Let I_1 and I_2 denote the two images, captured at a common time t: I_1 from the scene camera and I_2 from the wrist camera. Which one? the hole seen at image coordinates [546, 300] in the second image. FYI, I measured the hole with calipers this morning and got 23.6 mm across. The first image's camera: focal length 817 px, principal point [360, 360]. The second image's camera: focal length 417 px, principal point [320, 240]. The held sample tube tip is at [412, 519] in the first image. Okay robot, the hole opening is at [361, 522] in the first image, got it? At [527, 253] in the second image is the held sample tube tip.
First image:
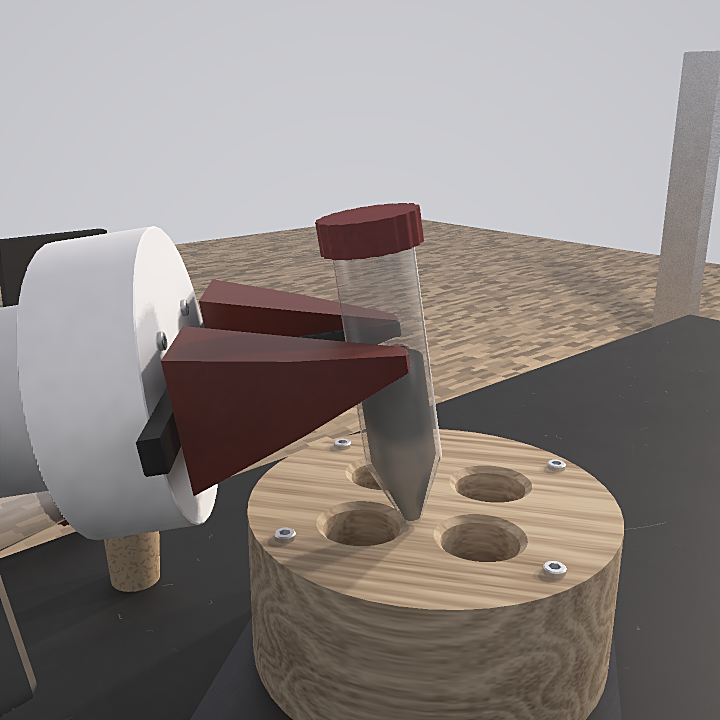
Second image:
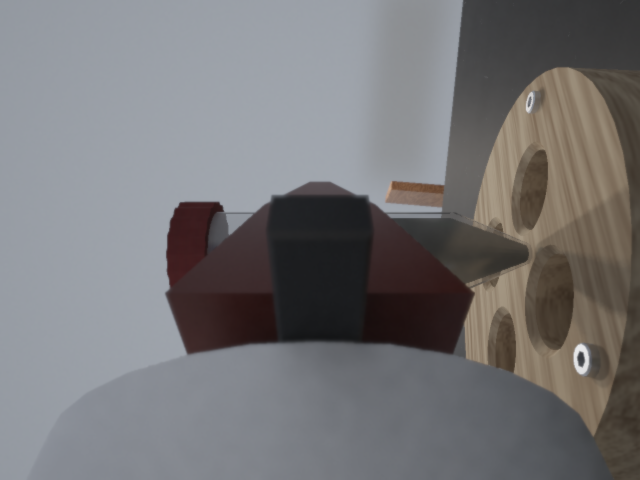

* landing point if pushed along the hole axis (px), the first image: [412, 523]

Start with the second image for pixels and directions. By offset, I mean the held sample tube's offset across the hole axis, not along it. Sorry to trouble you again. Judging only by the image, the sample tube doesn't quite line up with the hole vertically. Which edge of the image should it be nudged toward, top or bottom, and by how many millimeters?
Bottom, 11.6 mm
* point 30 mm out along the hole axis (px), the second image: [422, 286]
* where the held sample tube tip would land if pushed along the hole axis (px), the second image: [533, 254]

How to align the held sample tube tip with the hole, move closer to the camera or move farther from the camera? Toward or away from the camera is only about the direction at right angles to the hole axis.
closer

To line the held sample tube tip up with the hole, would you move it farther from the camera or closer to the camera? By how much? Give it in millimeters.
closer, 10.4 mm

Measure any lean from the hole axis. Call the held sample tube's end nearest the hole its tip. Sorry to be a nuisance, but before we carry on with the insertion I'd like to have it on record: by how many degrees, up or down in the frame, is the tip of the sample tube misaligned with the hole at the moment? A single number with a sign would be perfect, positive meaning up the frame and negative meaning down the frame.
+6°

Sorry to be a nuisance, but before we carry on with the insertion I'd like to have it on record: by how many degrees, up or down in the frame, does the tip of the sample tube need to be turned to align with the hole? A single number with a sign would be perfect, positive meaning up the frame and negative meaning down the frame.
-6°

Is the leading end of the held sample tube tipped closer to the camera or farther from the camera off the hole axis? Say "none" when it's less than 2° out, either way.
farther

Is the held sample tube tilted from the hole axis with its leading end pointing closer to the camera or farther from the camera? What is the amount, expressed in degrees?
farther, 7°
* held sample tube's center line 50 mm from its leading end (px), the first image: [389, 365]
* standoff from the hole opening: 1.6 mm
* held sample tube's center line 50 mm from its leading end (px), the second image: [343, 253]
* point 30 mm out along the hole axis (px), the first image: [361, 431]
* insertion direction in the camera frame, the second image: [0.99, 0.10, -0.12]
